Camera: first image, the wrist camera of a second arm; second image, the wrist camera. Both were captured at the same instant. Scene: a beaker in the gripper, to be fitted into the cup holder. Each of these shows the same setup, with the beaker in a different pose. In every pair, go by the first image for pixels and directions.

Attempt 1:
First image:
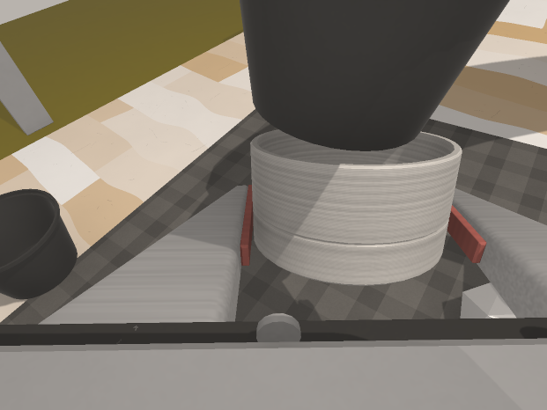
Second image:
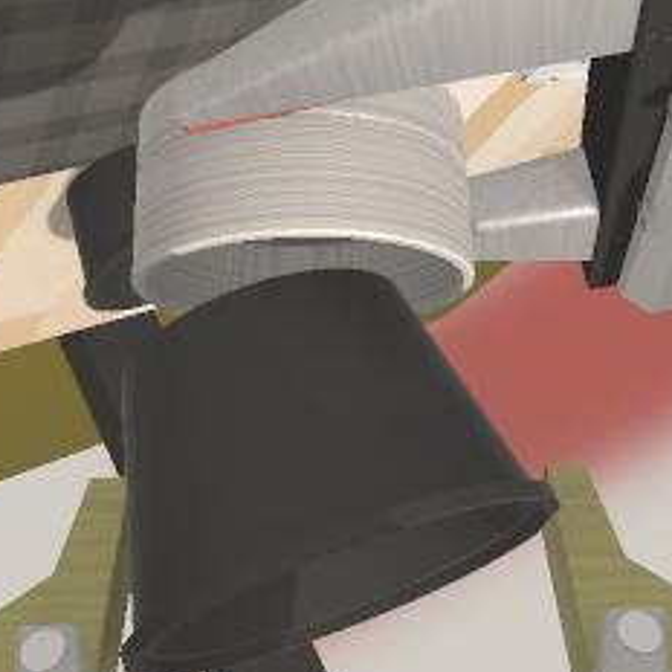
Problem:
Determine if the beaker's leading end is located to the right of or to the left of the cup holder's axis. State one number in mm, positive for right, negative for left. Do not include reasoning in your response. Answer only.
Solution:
-3.7
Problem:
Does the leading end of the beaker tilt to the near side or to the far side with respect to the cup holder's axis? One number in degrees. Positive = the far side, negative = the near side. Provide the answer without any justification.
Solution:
18
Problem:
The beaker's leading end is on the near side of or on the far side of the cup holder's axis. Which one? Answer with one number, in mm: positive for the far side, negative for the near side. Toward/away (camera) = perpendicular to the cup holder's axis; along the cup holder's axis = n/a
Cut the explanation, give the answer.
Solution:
5.4

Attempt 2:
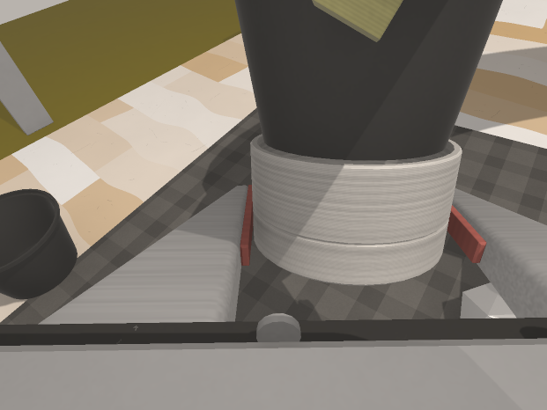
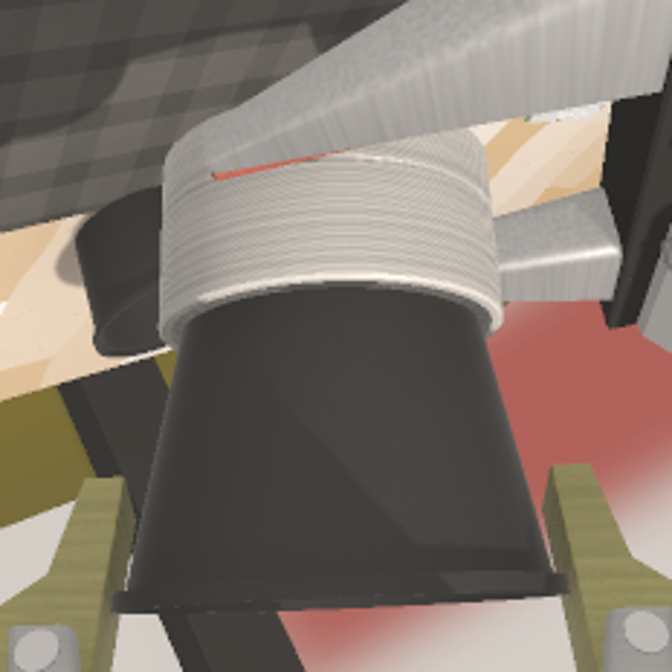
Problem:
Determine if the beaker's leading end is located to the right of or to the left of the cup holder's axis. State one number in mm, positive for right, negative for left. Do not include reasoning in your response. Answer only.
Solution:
0.0
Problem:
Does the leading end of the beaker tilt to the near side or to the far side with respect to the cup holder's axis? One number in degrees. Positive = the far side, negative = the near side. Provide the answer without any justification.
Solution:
0
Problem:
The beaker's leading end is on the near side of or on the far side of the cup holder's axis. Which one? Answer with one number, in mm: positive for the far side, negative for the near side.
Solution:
0.0
